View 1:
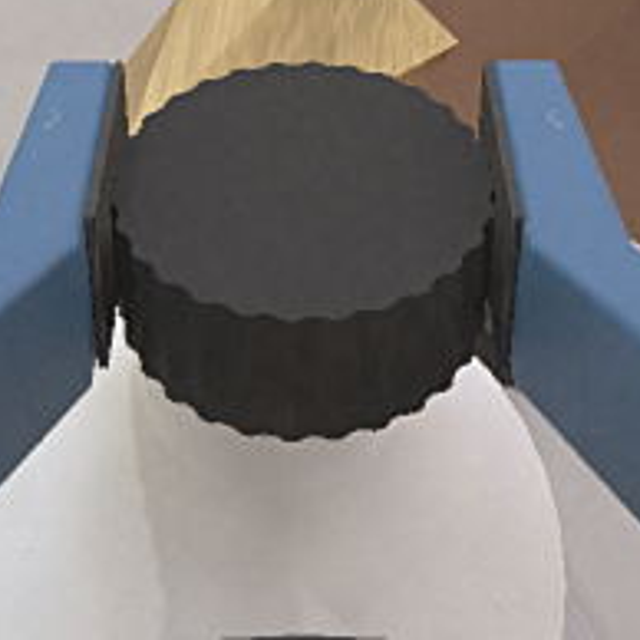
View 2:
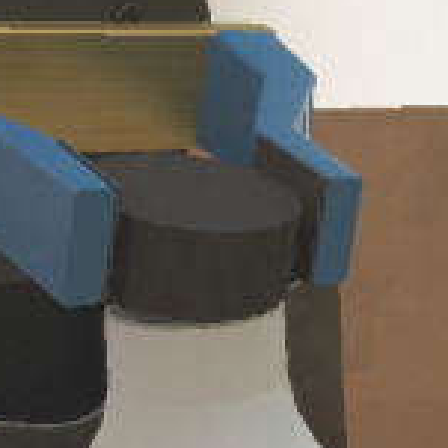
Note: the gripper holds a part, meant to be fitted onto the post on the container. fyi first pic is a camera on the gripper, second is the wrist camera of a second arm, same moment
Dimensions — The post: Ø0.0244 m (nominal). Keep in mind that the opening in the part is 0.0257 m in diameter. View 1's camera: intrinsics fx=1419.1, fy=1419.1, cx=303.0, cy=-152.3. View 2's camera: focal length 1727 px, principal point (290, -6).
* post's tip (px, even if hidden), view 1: (281, 298)
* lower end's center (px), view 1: (303, 290)
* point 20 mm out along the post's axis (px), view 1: (302, 154)
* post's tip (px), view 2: (194, 302)
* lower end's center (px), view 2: (178, 275)
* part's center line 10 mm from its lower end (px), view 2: (187, 205)
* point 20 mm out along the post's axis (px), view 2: (186, 156)
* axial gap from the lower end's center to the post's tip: 3.8 mm
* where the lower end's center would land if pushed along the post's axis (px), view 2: (179, 302)
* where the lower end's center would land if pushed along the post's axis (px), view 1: (299, 314)
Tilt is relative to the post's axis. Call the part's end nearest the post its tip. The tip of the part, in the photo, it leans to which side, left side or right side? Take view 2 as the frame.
left
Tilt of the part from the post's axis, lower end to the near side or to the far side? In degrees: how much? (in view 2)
far side, 9°
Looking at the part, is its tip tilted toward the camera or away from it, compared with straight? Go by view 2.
away
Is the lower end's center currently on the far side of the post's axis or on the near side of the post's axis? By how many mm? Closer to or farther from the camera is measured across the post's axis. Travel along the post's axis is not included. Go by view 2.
far side, 0.6 mm
